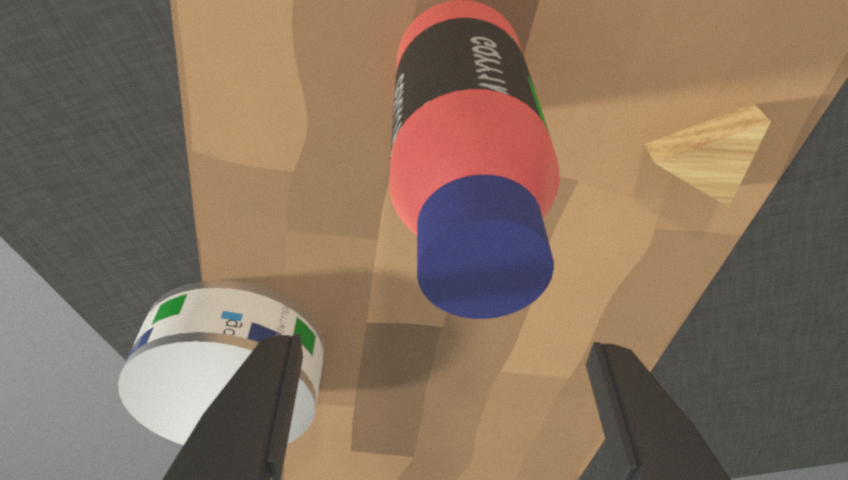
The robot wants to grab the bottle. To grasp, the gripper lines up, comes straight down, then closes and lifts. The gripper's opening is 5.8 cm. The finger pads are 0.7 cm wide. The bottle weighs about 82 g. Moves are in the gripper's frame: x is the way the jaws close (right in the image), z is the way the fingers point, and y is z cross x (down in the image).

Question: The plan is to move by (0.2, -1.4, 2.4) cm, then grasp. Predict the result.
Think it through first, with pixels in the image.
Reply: Open fingertips: (322, 215) and (587, 224)
Their height above the table: 8.8 cm
Way in: clear.
The fingers overlap it by 1.3 cm from their tips.
Width at the pads: 2.8 cm
Once gripped, the pads press on it head-on.
Weight: about 82 g
Center of mass: (467, 132), 0.3 cm horizontally from the middle of where it's gripped
The pads can hold that.
Answer: It's held firmly, and lifts cleanly.
